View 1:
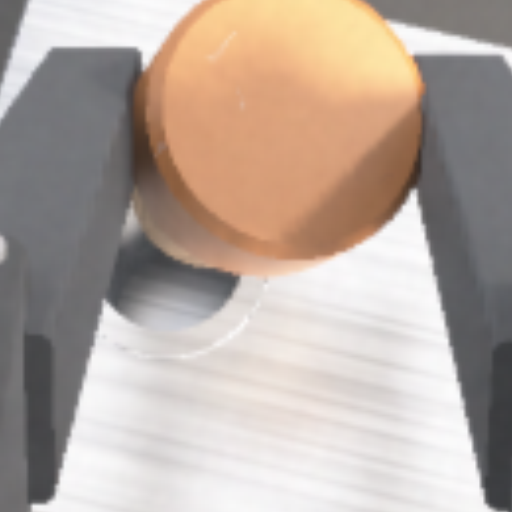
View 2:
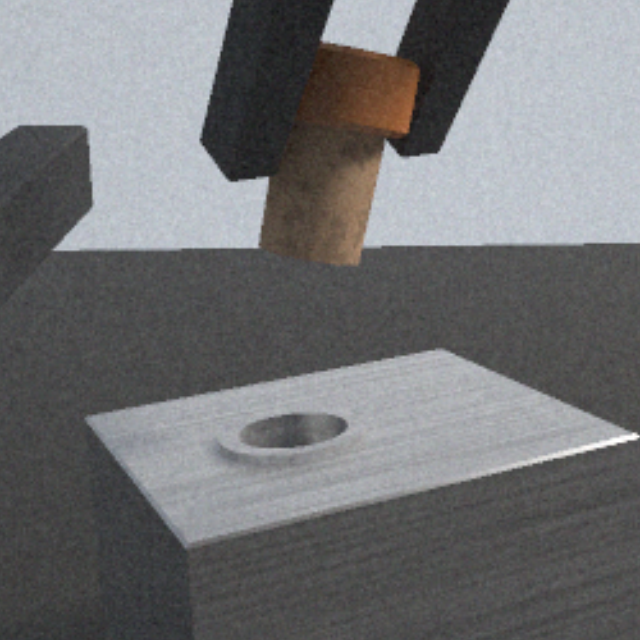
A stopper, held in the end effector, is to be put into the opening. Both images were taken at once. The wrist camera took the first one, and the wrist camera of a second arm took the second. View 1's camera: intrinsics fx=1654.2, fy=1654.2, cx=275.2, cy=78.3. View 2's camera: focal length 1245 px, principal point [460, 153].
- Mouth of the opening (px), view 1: [168, 256]
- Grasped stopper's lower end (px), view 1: [209, 186]
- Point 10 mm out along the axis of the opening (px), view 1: [162, 231]
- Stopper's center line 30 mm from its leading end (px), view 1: [292, 113]
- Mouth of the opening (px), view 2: [292, 429]
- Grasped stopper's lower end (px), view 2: [308, 254]
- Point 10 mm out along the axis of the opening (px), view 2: [287, 362]
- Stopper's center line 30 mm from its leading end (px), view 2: [347, 53]
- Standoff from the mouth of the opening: 2.51 cm
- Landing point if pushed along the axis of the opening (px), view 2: [321, 420]
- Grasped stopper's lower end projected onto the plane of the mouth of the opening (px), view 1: [216, 255]
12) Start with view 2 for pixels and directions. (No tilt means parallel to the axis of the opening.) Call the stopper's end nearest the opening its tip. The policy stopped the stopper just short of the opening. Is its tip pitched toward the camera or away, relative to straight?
Its tip is pitched toward the camera.
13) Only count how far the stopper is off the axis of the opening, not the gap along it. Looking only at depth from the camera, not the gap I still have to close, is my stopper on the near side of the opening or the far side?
It's on the far side.
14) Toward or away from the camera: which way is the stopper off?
Away from the camera
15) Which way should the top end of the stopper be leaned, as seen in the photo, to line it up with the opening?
Left
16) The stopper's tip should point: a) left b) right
b
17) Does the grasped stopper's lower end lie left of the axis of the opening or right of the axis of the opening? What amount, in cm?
Right, 0.42 cm
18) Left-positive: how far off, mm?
-4.2 mm
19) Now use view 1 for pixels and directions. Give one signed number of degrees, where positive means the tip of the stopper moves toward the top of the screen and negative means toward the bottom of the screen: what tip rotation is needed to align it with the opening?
-6
